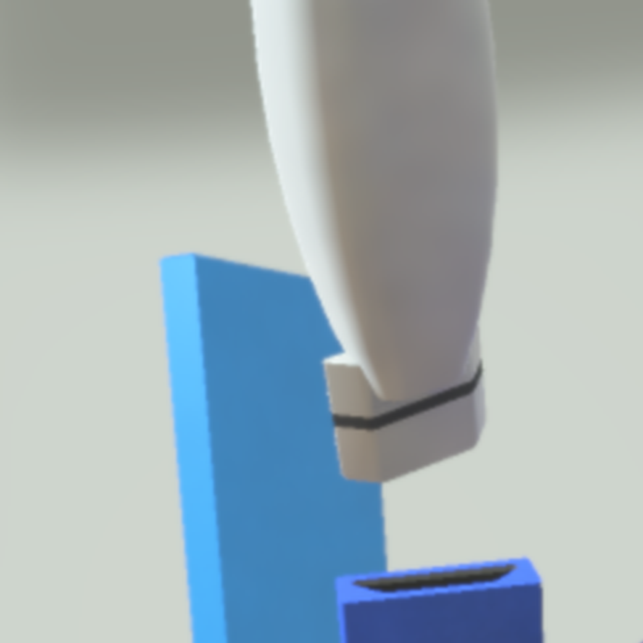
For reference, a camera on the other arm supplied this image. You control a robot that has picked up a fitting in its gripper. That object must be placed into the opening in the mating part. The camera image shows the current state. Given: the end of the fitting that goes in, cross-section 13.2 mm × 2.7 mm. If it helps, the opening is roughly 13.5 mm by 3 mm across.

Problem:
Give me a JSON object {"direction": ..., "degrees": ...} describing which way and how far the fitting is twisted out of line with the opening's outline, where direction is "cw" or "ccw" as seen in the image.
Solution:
{"direction": "ccw", "degrees": 19.0}

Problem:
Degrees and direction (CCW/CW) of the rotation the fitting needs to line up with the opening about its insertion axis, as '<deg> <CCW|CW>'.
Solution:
19.0 CW

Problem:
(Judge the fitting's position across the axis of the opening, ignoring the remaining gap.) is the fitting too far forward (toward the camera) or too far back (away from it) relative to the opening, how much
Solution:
too far forward, 1.6 mm

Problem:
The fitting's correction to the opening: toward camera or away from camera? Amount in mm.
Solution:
Away from camera, 1.6 mm.

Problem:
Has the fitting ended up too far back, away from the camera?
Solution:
No

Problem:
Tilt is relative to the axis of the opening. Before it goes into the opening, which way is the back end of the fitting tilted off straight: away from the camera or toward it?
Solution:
The back end is tilted 17.5° toward the camera.

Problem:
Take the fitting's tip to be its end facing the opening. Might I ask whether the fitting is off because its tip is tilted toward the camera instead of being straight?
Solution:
No

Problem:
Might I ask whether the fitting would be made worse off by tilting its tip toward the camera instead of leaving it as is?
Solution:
No

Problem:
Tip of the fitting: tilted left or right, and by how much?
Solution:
Right by 2.7°

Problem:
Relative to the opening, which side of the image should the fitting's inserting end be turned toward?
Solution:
Left
